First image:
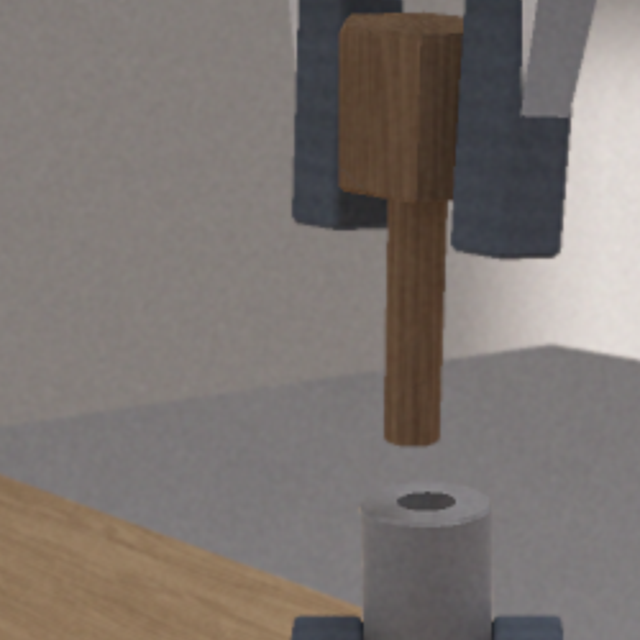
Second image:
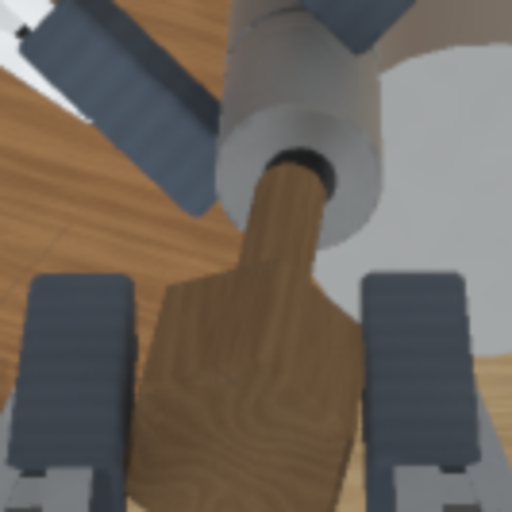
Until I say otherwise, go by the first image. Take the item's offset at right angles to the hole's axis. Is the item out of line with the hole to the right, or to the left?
left
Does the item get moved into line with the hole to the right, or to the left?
right
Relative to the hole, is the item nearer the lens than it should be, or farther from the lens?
Nearer
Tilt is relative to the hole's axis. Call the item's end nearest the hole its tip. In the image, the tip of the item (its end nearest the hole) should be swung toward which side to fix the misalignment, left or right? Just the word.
right
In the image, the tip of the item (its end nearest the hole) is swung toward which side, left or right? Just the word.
left
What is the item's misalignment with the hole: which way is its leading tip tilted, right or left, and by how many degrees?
Left, 2.1 degrees
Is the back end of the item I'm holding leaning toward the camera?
Yes.
